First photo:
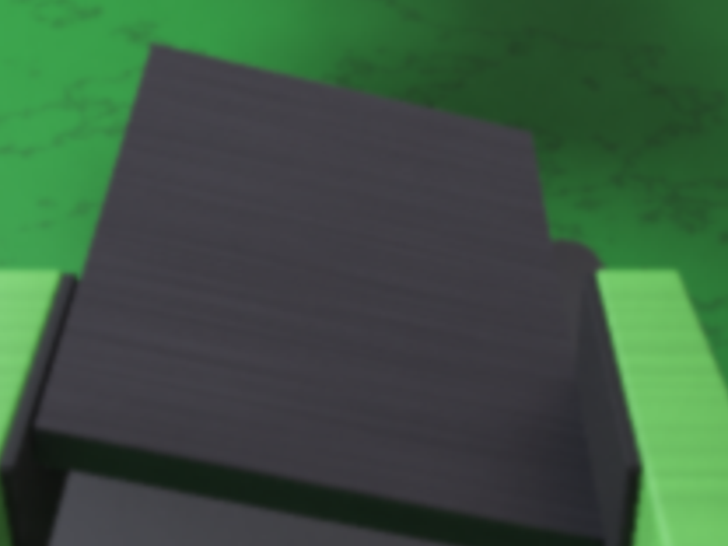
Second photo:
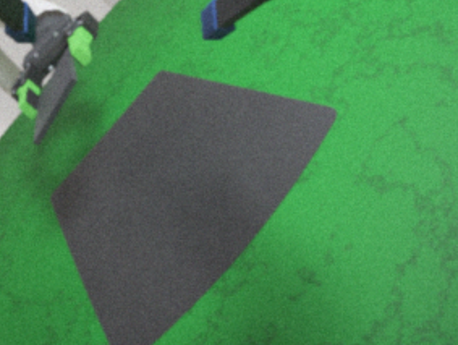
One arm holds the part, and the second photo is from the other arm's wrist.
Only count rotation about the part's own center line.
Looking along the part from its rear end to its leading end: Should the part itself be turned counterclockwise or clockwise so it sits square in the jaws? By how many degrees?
14.5° counterclockwise
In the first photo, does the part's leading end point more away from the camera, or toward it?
away
